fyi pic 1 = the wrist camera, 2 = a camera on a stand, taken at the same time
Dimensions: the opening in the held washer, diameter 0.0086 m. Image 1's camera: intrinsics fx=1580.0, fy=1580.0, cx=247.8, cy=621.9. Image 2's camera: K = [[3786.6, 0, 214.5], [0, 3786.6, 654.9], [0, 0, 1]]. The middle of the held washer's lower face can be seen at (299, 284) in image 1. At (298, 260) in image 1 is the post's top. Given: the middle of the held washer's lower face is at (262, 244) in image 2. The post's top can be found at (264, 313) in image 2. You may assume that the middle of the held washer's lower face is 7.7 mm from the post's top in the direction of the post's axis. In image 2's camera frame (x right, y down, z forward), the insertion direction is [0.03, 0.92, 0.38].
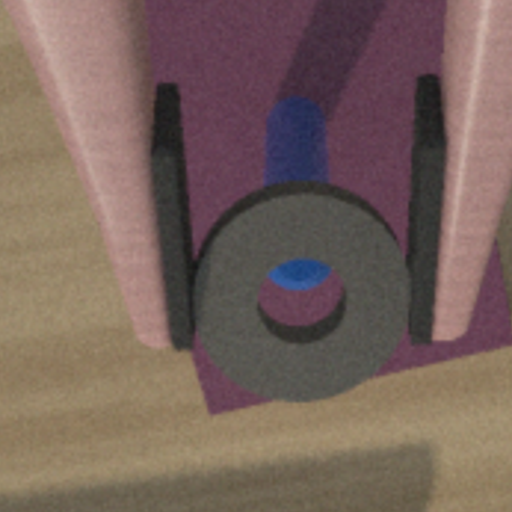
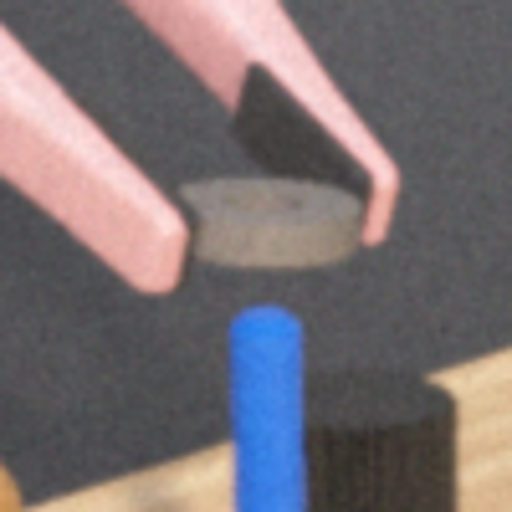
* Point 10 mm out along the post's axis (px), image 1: (299, 295)
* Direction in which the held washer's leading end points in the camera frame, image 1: [-0.04, -0.54, 0.84]
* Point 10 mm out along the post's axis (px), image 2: (262, 223)
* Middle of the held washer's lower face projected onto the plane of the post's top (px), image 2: (263, 312)
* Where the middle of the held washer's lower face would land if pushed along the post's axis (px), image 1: (298, 257)
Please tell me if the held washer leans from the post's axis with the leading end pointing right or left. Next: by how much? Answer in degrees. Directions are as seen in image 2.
Left, 3.0°
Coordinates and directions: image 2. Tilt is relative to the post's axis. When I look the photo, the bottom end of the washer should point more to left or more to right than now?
right
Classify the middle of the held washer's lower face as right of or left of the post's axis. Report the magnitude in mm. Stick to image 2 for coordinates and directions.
0 mm
